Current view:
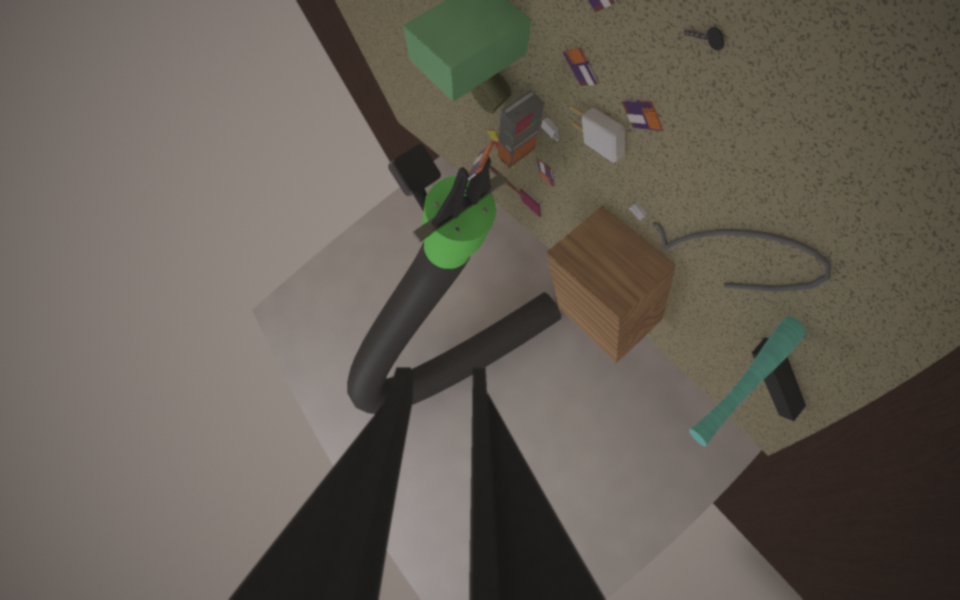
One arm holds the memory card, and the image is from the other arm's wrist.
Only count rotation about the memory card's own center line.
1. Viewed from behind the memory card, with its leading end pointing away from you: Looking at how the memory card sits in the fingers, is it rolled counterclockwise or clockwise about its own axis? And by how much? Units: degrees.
clockwise, 29°
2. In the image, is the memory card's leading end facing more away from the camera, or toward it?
toward
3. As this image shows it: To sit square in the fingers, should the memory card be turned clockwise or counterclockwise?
clockwise
